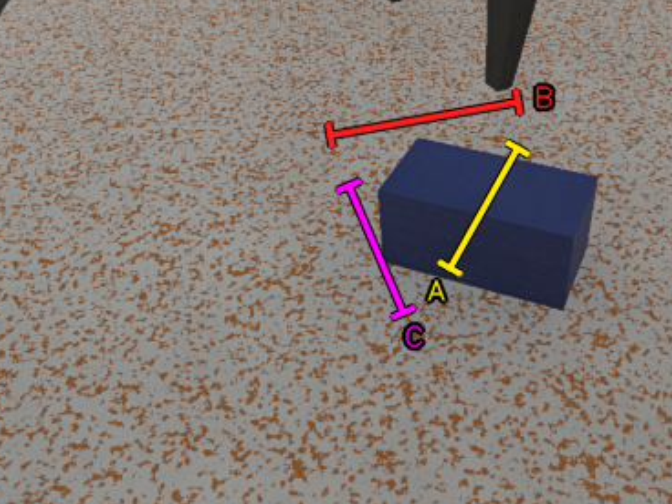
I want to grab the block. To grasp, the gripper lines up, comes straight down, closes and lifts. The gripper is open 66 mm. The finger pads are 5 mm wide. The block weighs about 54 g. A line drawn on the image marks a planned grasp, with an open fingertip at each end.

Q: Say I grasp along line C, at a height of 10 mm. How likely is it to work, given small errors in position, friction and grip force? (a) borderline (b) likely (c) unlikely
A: c
